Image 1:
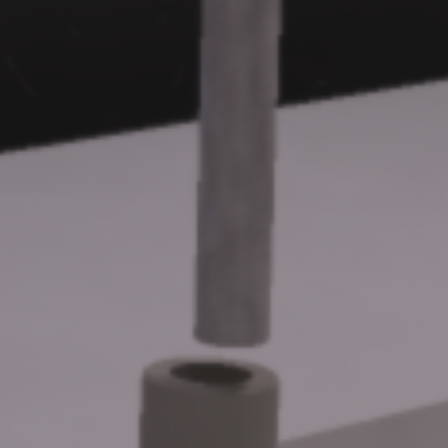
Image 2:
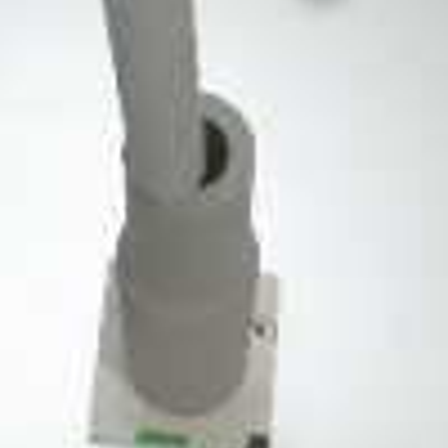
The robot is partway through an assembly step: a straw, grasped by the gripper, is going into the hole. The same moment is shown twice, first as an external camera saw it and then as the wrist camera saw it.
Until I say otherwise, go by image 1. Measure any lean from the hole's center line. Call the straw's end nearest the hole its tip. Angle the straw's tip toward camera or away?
toward
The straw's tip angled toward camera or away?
away
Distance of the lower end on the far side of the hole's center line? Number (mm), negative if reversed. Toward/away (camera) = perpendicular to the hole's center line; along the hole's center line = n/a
-3.5
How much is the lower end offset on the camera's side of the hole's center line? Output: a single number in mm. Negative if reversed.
3.5
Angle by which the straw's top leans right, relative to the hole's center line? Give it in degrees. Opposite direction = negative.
-1
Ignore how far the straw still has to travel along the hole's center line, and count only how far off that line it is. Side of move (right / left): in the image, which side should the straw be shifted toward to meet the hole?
Left
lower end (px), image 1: (231, 337)
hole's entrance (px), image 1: (211, 373)
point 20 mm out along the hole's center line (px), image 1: (221, 186)
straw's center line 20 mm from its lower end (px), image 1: (237, 149)
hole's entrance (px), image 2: (188, 151)
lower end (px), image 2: (167, 164)
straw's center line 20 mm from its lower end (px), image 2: (158, 87)
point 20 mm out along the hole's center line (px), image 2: (190, 77)
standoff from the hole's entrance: 4.8 mm
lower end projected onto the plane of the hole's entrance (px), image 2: (167, 180)
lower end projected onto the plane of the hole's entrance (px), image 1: (229, 382)
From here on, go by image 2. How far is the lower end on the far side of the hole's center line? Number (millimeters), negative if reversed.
-3.3
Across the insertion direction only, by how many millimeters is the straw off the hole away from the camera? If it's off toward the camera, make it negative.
-3.3 mm
